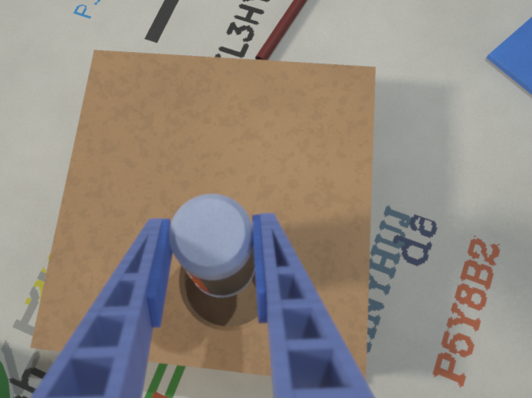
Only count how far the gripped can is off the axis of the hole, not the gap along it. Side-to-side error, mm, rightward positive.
-2 mm
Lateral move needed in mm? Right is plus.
2 mm
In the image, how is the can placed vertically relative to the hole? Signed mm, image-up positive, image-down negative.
+4 mm
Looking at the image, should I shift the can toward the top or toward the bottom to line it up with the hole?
Shift it toward the bottom of the image.
